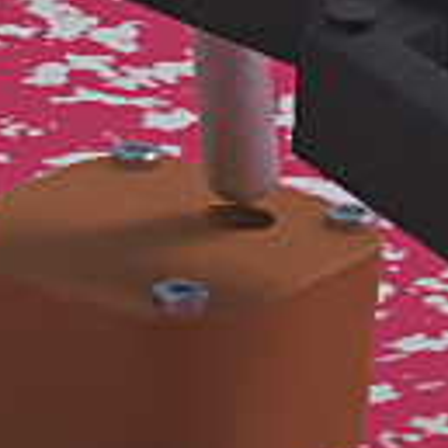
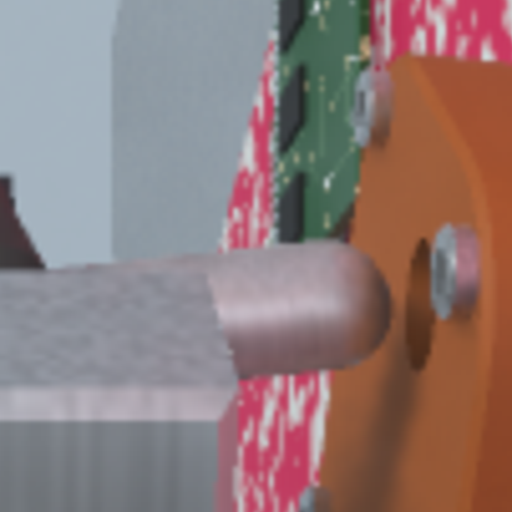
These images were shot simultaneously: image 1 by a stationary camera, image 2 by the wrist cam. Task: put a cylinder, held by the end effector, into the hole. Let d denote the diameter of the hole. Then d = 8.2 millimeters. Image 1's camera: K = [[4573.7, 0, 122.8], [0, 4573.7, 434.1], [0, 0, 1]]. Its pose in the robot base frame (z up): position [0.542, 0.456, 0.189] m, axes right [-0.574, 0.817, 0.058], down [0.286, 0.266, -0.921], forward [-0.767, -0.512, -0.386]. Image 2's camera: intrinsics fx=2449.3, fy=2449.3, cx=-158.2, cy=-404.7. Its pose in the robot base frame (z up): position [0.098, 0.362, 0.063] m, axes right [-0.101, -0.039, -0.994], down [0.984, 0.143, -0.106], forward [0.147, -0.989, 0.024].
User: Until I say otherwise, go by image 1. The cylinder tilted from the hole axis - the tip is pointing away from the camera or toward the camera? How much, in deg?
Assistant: Away, 11°

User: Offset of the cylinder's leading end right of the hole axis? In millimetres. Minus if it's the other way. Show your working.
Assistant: Tip at (244, 199), hole at (237, 217)
Gap along the axis ≈ 2.0 mm
Pushed straight in, it lands at (243, 217)
Its miss has a component of 6.0 px right
Scale that way ≈ 9.56 px/mm
Offset = 6.0 / 9.56 = 0.6 mm
Answer: 0.6

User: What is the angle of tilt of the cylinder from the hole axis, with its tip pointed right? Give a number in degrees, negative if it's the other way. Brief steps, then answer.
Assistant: Tip at (244, 199)
10 mm back along its center line: (236, 116)
If it were straight, that would be at (251, 108)
The difference has a component of 14.0 px left
At about 9.67 px/mm, that's 14.0 / 9.67 = 1.4 mm
Its tail end leans asin(1.4 / 10) = 8° that way, so its tip points right
Answer: 8
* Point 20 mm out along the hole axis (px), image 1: (250, 35)
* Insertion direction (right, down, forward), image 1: [-0.06, 0.92, 0.39]
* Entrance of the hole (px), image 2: (420, 305)
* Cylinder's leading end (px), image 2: (390, 298)
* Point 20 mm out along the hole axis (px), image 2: (105, 270)
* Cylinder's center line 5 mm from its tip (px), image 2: (310, 306)
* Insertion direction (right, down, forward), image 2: [0.99, 0.11, -0.02]
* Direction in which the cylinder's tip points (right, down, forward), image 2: [0.99, -0.13, -0.08]
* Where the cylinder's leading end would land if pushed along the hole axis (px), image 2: (422, 302)
